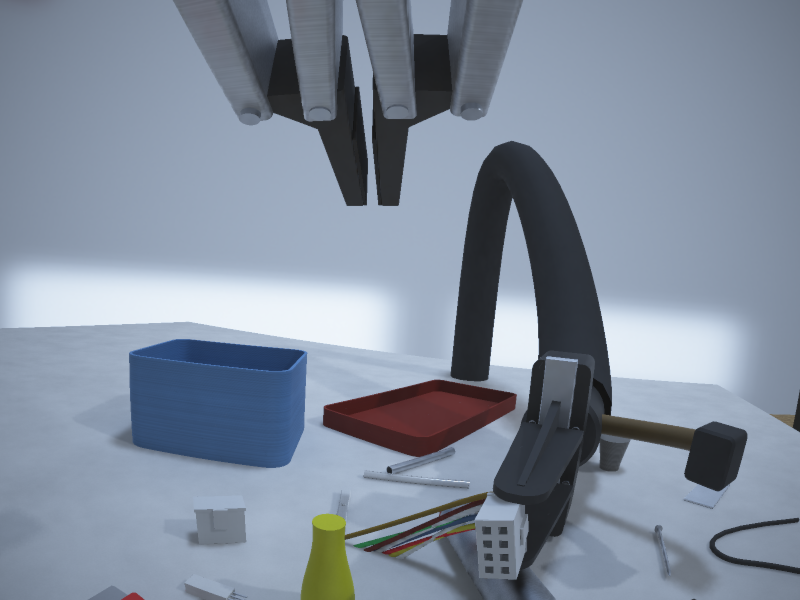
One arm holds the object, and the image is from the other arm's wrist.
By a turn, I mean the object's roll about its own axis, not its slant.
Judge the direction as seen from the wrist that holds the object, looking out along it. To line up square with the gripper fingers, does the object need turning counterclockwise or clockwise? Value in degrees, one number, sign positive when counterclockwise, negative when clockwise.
12
